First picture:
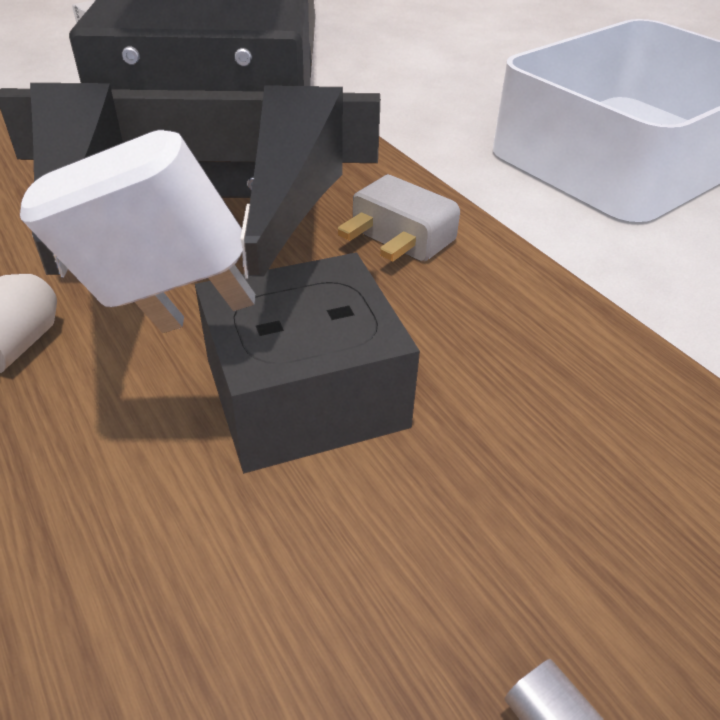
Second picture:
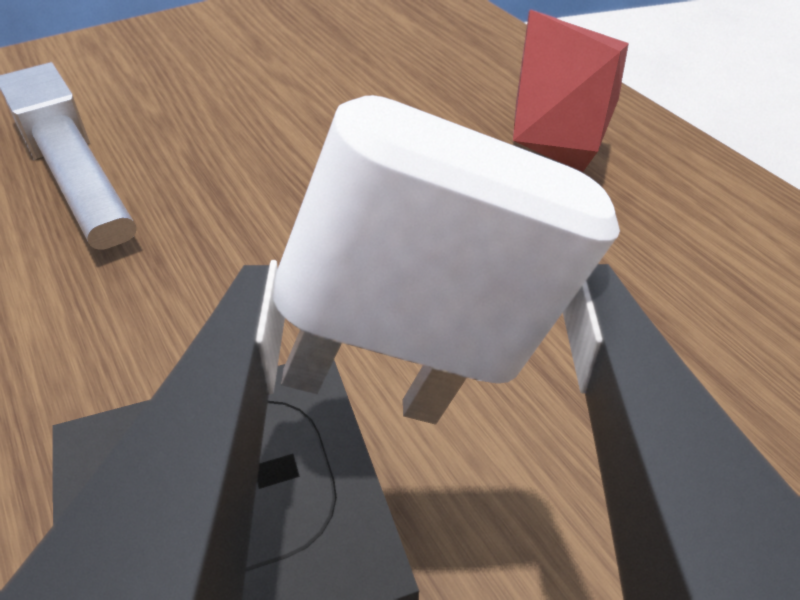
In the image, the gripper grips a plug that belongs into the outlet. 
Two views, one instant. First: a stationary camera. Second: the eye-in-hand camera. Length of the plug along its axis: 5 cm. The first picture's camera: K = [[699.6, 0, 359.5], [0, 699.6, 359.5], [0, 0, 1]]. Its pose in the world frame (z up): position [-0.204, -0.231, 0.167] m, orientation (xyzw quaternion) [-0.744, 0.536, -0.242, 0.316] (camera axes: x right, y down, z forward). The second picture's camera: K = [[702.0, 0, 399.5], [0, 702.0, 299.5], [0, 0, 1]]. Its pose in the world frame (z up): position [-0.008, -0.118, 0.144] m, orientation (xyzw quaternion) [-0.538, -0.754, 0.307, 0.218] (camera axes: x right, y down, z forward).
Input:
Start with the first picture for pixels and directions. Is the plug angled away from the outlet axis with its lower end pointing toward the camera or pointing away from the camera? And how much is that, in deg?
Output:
Away, 3 degrees

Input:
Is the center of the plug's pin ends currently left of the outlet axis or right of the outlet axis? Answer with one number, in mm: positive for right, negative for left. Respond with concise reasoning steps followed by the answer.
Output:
Lower end at [209, 315], outlet at [305, 320]
Gap along the axis ≈ 11.1 mm
Pushed straight in, it lands at [214, 345]
Its miss has a component of 93.3 px left
Scale that way ≈ 3.47 px/mm
Offset = 93.3 / 3.47 = 26.9 mm
Answer: -26.9

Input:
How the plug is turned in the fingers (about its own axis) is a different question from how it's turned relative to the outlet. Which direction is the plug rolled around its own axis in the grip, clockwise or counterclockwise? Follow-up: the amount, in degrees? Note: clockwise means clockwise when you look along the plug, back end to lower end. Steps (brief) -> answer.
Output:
Across its lower end, its midline runs from [164, 329] to [255, 300]
Square in the fingers, that would run from [164, 328] to [255, 301]
So it's rolled about 1° counterclockwise
Answer: Counterclockwise, 1 degree

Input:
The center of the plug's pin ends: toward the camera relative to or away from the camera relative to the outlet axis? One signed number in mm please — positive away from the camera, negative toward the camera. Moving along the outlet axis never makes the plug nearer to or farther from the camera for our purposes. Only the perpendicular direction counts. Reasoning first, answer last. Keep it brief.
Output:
The first picture: lower end at [209, 315], outlet at [305, 320]
The second picture: lower end at [360, 398], outlet at [214, 489]
Let g be the gap along the axis, d the offset away from the first picture's camera, and s the offset to the right in the first picture
s ≈ -26.9 mm
In the first picture it looks 2.4 mm out along the axis: 0.77 g + 0.64 d + 0.05 s = 2.4
In the second picture it looks 4.3 mm out along the axis: 0.53 g - 0.8 d + 0.28 s = 4.3
Solving: g = 11.1 mm, d = -7.5 mm
Answer: -7.5

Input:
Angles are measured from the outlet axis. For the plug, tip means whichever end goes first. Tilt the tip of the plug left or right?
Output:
Left

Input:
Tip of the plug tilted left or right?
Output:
Right

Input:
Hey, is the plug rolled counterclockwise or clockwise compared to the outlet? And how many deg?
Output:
Clockwise, 19 degrees

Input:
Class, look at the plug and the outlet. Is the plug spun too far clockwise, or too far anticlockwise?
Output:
clockwise

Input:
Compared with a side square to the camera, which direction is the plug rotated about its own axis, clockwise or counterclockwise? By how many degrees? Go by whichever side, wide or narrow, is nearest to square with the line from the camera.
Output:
Clockwise, 31 degrees
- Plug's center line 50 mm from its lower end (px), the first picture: [94, 170]
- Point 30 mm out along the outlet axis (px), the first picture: [302, 234]
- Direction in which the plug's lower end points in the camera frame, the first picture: [0.36, 0.60, 0.72]
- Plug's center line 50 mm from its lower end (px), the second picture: [489, 158]
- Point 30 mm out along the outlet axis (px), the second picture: [174, 384]
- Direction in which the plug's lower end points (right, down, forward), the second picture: [-0.38, 0.72, 0.58]
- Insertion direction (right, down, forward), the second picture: [0.00, 0.70, 0.72]
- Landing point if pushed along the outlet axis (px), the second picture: [362, 434]

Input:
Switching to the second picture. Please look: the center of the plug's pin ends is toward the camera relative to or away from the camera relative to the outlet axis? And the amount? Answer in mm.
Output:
Away, 3.6 mm
